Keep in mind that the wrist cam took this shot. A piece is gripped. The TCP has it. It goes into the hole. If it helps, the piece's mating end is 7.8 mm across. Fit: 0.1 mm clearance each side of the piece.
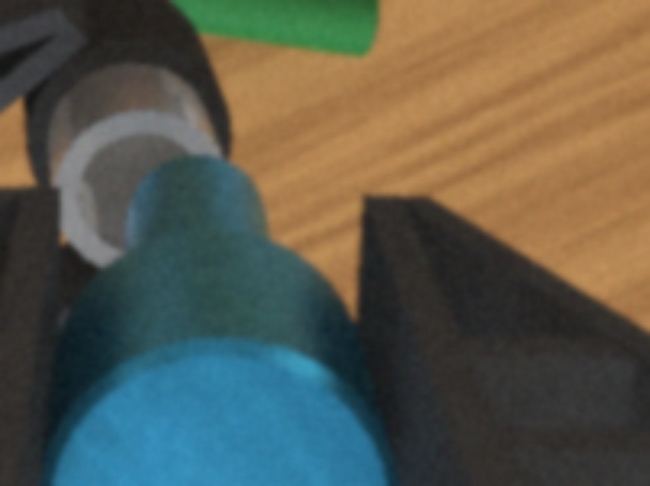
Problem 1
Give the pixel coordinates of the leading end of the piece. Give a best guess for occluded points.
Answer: (196, 214)

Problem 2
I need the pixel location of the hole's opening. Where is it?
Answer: (141, 194)

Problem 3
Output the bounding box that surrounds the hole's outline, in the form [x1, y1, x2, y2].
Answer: [77, 133, 205, 253]

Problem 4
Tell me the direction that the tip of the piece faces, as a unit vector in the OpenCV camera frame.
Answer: [0.00, -0.25, 0.97]

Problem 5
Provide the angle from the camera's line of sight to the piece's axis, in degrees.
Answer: 20

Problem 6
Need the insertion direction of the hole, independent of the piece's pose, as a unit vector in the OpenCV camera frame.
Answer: [-0.09, -0.30, 0.95]

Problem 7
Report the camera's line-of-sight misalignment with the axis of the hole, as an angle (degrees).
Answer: 23

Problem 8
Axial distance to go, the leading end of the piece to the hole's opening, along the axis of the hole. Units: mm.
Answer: 9.5 mm

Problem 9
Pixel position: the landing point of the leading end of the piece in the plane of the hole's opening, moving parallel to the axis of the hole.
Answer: (179, 154)

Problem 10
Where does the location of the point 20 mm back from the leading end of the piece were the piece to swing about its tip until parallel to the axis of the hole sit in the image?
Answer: (246, 380)

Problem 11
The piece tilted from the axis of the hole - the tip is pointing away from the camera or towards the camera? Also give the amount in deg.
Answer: 4 degrees away

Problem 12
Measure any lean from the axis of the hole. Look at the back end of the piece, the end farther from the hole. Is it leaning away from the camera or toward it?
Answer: Toward it

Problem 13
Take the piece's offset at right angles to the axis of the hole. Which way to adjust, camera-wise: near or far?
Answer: Far.

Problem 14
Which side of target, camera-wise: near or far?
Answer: Near.
